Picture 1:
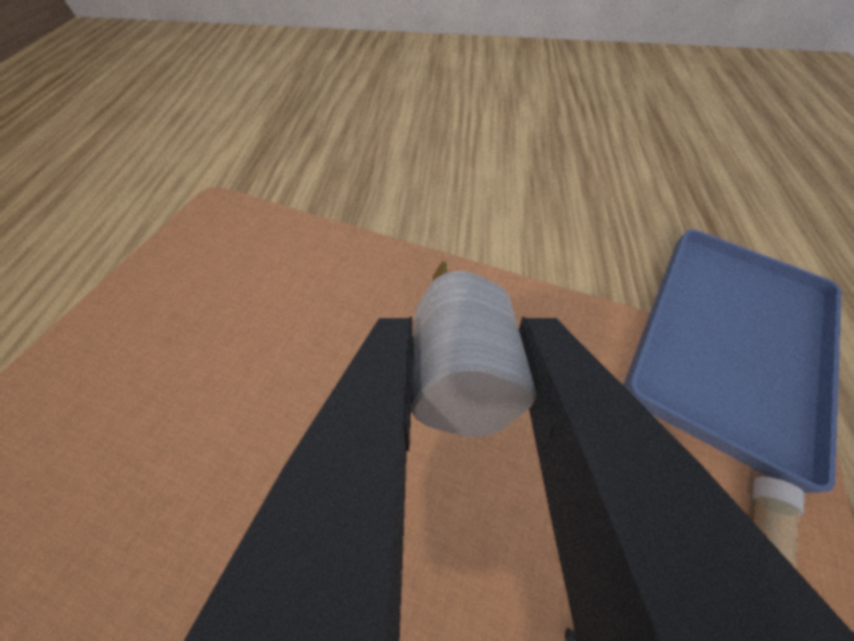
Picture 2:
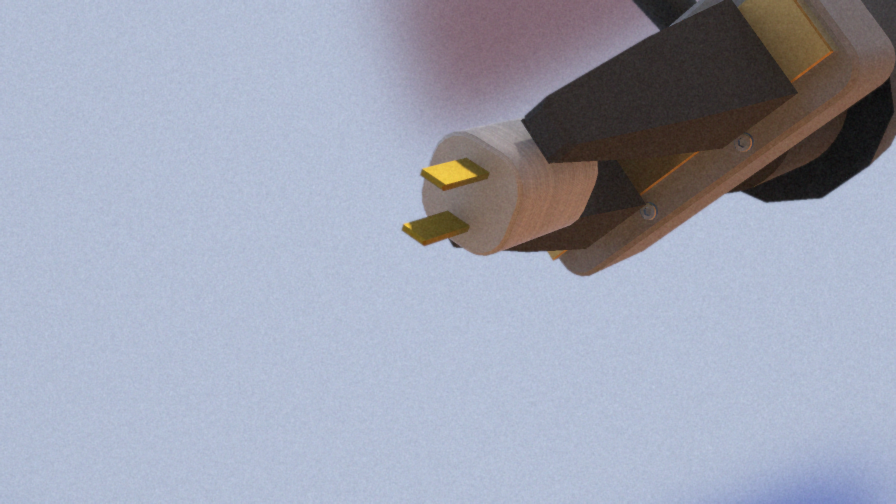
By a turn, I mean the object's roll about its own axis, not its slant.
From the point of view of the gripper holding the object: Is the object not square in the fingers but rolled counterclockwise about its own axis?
No
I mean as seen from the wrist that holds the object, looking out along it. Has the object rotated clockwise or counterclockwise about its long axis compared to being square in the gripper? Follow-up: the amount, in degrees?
27 degrees clockwise
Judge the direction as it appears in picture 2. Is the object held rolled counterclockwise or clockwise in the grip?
Counterclockwise
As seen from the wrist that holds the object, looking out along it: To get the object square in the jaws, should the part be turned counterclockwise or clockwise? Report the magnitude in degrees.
27 degrees counterclockwise
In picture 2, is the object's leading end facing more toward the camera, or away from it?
Toward
